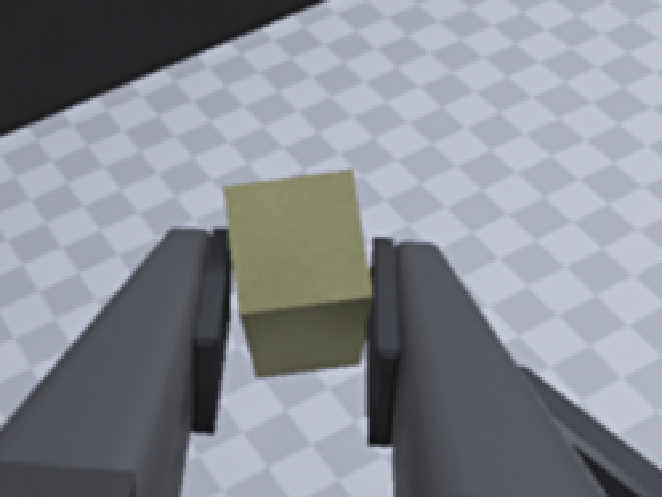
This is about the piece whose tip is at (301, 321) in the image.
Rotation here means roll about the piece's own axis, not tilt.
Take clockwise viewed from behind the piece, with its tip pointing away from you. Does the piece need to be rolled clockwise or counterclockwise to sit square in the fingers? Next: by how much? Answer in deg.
clockwise, 11°
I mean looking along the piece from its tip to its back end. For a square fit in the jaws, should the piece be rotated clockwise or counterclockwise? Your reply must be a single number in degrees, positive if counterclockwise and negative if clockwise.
11
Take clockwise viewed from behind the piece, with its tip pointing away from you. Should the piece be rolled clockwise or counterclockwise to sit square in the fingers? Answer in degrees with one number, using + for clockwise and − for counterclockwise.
11
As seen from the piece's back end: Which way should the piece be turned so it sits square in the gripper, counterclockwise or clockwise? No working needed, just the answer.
clockwise
